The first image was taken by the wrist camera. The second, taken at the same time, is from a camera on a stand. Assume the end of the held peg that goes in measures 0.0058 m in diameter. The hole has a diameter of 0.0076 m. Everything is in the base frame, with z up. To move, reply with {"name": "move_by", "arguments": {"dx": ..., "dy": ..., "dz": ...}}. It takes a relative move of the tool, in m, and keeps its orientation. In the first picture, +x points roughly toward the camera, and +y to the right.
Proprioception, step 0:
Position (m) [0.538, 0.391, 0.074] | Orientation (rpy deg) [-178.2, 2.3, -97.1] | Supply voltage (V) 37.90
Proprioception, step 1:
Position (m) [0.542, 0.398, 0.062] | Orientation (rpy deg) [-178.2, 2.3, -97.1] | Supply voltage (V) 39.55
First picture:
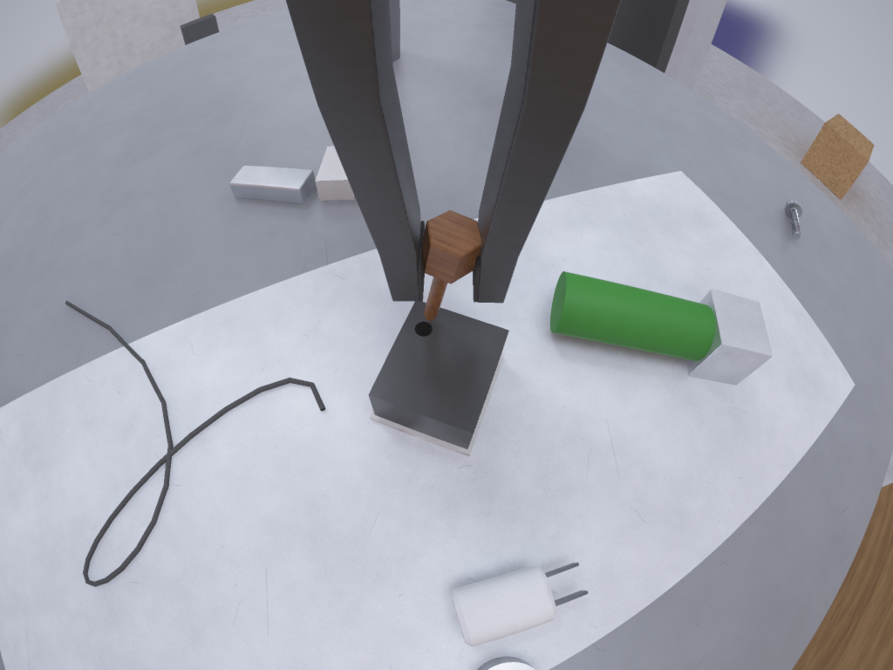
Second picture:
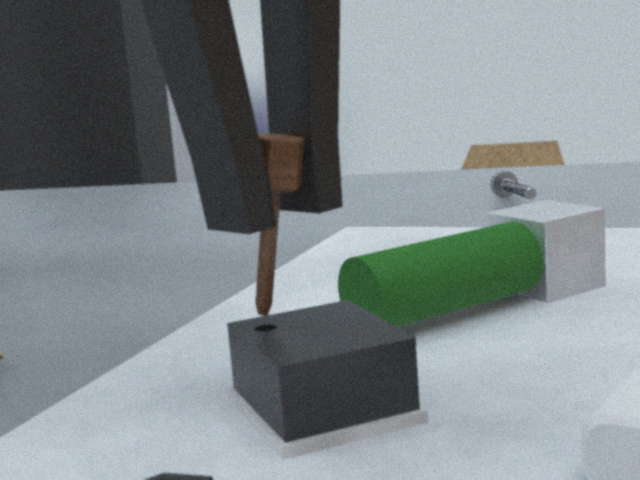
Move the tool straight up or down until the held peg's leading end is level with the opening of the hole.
{"name": "move_by", "arguments": {"dx": 0.000, "dy": 0.000, "dz": -0.003}}
